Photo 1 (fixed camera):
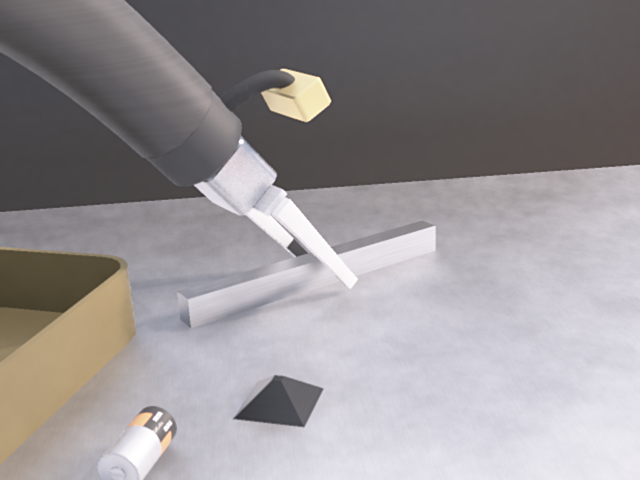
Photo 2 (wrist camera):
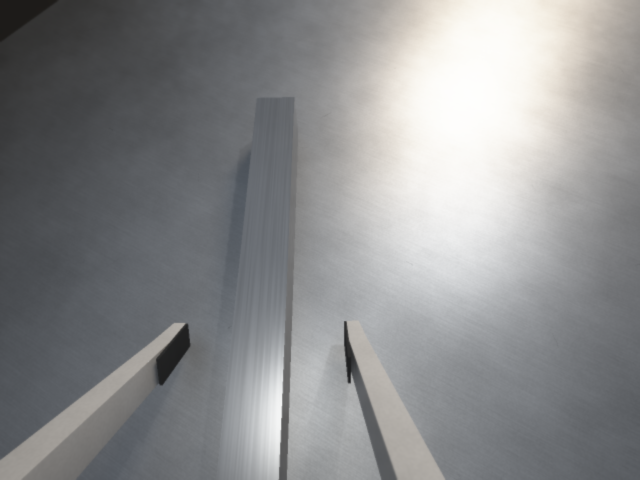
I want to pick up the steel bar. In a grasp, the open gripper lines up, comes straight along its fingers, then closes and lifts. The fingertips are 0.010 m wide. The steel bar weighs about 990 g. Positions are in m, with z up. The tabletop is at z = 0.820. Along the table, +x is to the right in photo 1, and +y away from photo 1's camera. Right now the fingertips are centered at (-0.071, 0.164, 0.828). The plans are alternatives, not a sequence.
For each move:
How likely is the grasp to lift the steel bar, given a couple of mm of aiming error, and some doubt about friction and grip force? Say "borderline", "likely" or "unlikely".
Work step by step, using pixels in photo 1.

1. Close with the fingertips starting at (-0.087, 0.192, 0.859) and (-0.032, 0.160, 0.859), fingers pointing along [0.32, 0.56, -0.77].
Open fingertips: (308, 227) and (372, 237)
Their height above the table: 0.039 m
Way in: clear.
Between the pads: nothing. They close 0.014 m short of it.
Answer: unlikely

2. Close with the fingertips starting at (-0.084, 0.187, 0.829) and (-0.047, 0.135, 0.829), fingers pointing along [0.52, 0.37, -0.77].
Open fingertips: (313, 260) and (356, 281)
Their height above the table: 0.009 m
Way in: clear.
The fingers overlap it by 0.025 m from their tips.
Width at the pads: 0.019 m
Once gripped, the pads press on it head-on.
Weight: about 990 g
Center of mass: (317, 269)
The pads can hold that.
Answer: likely

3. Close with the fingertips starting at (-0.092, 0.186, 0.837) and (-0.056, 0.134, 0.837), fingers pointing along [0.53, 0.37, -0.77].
Open fingertips: (304, 252) and (345, 273)
Their height above the table: 0.017 m
Way in: clear.
The fingers overlap it by 0.015 m from their tips.
Width at the pads: 0.019 m
Once gripped, the pads press on it head-on.
Weight: about 990 g
Center of mass: (317, 269)
The pads can hold that.
Answer: likely

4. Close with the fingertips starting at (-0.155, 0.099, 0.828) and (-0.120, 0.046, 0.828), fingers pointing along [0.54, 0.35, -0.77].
Open fingertips: (226, 305) and (265, 334)
Their height above the table: 0.008 m
Way in: a finger hits the steel bar at (197, 290).
Answer: unlikely

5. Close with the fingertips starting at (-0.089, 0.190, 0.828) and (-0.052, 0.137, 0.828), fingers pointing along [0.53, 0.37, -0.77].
Open fingertips: (308, 260) and (349, 281)
Their height above the table: 0.008 m
Way in: clear.
The fingers overlap it by 0.027 m from their tips.
Width at the pads: 0.019 m
Once gripped, the pads press on it head-on.
Weight: about 990 g
Center of mass: (317, 269)
The pads can hold that.
Answer: likely
